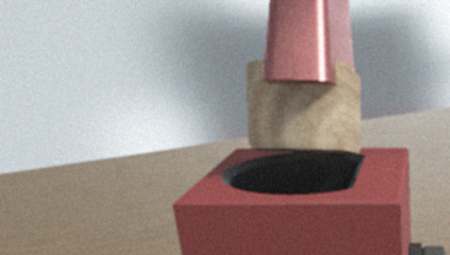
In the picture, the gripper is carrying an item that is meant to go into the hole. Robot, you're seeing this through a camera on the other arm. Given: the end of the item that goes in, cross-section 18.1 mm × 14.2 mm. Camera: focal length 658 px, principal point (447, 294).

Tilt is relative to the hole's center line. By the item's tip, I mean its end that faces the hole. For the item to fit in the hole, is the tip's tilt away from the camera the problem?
No
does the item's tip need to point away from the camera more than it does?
yes
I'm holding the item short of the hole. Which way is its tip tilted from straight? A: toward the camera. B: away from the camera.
A
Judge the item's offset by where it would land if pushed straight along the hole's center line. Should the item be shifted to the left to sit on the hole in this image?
Yes
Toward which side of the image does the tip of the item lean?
Left
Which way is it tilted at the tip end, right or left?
left
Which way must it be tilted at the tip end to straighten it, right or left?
right
